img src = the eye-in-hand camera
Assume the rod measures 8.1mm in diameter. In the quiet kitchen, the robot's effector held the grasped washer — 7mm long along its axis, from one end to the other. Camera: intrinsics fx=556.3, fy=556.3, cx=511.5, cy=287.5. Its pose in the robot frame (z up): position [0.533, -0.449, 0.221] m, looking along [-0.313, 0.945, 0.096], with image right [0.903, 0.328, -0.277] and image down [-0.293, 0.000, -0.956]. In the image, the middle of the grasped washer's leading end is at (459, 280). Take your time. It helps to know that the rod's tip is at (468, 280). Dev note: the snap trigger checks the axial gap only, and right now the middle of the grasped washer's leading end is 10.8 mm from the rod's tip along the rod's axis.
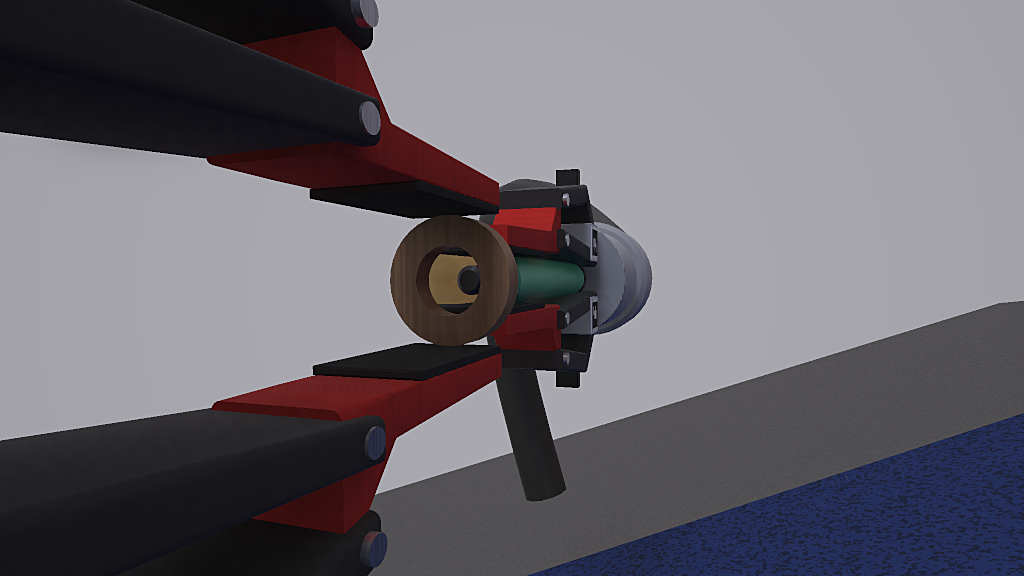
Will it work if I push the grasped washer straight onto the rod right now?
Yes. It's lined up and straight, so push it straight on.

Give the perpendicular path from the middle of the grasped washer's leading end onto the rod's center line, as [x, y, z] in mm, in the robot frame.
[-1.9, 0.0, 0.6]

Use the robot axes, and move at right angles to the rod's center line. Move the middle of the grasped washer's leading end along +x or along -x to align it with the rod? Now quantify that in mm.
-x, 1.9 mm

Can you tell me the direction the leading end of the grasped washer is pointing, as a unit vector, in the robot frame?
[0.00, 1.00, 0.02]

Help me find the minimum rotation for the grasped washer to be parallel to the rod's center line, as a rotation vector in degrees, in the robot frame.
[0, 0, 0]

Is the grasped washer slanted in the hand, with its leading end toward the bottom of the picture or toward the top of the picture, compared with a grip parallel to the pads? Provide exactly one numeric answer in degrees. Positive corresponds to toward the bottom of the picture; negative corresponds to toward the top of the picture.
0

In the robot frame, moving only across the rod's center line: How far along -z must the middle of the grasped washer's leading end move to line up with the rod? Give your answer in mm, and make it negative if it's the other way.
-0.6

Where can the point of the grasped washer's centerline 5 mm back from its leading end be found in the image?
(450, 280)

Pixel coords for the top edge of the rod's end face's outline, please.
(468, 269)

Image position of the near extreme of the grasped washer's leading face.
(518, 279)

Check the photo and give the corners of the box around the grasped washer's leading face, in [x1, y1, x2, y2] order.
[404, 217, 518, 342]

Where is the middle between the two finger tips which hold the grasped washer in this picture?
(455, 280)

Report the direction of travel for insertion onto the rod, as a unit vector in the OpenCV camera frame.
[0.32, -0.02, 0.95]

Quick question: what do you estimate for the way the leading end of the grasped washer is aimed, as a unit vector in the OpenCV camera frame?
[0.32, -0.02, 0.95]

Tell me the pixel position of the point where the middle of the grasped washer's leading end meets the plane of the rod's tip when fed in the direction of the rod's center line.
(475, 280)
